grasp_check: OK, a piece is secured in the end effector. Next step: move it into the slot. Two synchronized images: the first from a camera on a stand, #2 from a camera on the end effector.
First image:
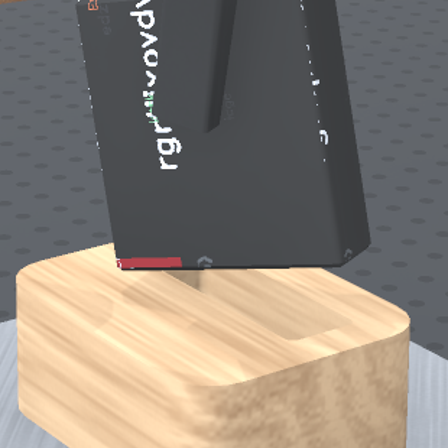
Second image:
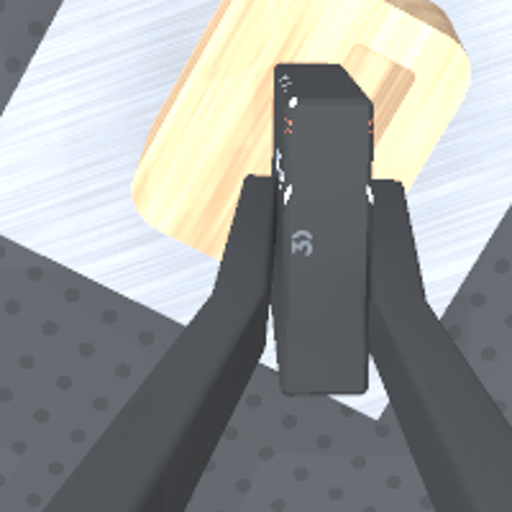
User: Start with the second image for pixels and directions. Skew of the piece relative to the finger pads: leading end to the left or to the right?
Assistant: left

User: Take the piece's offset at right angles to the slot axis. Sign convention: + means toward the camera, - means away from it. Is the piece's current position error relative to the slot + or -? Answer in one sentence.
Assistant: The error is -.

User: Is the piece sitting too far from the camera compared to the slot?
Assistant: Yes

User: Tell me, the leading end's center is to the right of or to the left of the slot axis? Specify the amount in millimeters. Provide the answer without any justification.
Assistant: 4.6 mm left

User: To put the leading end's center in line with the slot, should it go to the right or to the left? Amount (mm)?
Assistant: 4.6 mm right

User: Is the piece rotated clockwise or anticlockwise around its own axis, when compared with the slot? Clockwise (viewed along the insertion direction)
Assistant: anticlockwise

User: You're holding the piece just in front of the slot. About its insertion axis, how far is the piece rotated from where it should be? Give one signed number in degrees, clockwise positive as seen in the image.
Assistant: -27.5°

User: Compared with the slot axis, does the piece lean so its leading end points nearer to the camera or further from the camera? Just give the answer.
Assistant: further

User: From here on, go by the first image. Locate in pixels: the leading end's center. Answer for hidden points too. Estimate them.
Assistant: (243, 259)

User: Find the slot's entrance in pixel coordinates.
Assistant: (244, 289)

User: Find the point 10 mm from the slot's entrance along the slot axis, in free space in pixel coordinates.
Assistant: (245, 232)

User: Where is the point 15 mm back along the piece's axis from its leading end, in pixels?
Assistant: (229, 169)

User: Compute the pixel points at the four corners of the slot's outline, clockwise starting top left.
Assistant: (140, 258), (203, 242), (356, 322), (290, 342)

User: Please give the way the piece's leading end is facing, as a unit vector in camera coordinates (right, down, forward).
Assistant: [0.15, 0.98, 0.10]

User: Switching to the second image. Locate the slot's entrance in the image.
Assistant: (330, 153)

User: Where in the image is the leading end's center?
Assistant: (306, 178)

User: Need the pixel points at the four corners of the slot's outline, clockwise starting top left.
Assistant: (355, 40), (418, 74), (306, 263), (244, 231)

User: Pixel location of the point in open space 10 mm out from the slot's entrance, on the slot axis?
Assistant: (332, 176)

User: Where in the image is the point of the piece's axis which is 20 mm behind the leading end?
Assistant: (314, 205)

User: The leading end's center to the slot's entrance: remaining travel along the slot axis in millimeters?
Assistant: 7.1 mm

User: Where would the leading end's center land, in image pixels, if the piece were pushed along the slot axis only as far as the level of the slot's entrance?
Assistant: (305, 162)

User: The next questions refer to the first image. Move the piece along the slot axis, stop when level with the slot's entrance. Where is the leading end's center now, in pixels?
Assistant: (242, 301)

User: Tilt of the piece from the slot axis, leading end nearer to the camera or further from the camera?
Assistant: nearer

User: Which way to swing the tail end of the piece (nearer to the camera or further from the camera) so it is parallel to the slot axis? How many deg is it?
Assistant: 7.7° nearer
